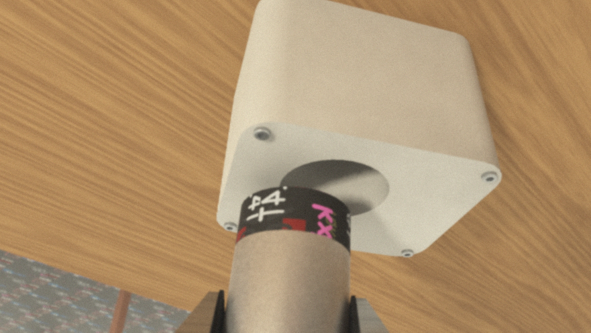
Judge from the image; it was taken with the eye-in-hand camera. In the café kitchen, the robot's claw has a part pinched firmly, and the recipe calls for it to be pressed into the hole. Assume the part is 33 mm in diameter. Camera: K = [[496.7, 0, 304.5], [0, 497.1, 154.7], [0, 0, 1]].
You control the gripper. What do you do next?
Swing the part's back end 2 degrees right, pivoting on its tip. Shift the part 11.6 mm right and 0.9 mm away from the camera. Then slide it straight in.
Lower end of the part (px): (295, 213)
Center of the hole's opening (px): (333, 191)
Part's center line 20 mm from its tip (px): (290, 277)
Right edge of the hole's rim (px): (388, 192)
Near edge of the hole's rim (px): (336, 159)
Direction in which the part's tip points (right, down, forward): [0.06, -0.82, 0.56]
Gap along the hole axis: 8.7 mm
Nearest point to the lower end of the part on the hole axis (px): (334, 215)
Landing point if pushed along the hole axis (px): (296, 189)
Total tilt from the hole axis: 2 degrees
